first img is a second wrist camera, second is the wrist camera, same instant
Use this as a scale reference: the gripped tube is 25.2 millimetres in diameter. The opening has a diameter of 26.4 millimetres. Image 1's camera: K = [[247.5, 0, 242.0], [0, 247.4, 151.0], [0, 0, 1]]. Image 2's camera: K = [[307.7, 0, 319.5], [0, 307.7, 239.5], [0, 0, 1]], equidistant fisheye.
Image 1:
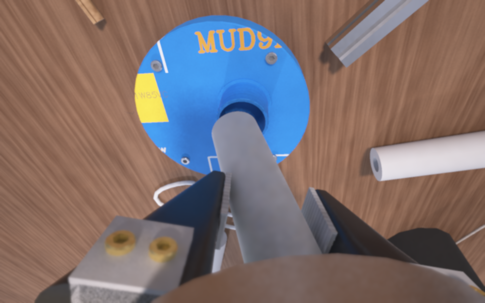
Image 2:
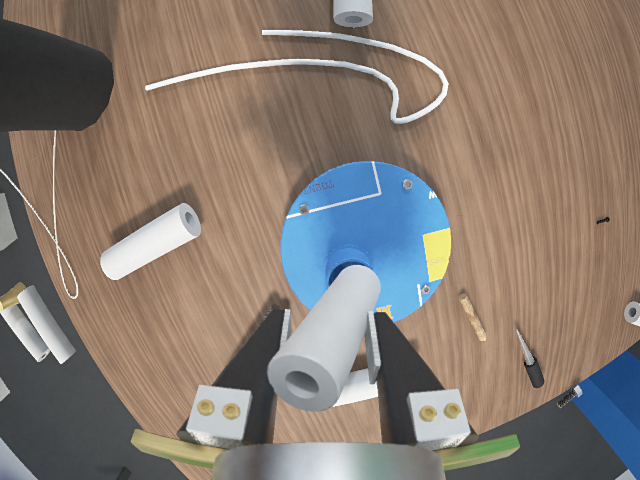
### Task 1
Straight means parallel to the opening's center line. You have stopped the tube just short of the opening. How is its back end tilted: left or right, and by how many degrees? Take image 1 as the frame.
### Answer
Right, 18°
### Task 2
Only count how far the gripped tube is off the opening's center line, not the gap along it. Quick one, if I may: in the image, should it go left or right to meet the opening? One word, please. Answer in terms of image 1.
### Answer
right
